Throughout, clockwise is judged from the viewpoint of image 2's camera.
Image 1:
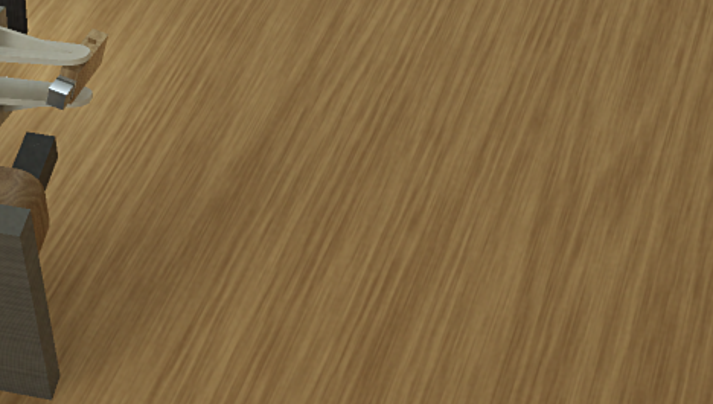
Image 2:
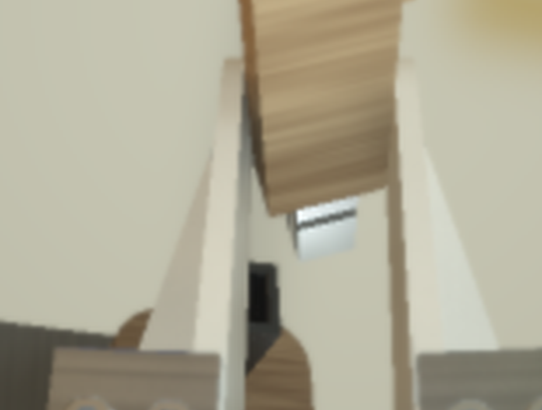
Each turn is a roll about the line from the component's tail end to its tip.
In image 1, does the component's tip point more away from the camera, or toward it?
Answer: Toward
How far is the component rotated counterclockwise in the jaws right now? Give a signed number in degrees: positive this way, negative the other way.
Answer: 16
